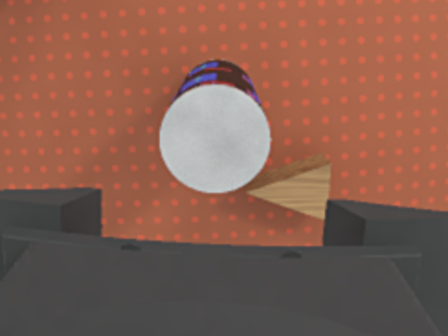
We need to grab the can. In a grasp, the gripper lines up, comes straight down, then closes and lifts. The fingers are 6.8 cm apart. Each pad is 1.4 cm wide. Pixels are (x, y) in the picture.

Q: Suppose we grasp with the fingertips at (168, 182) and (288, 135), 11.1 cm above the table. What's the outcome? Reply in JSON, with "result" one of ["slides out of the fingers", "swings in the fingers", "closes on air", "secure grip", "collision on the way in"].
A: {"result": "secure grip"}
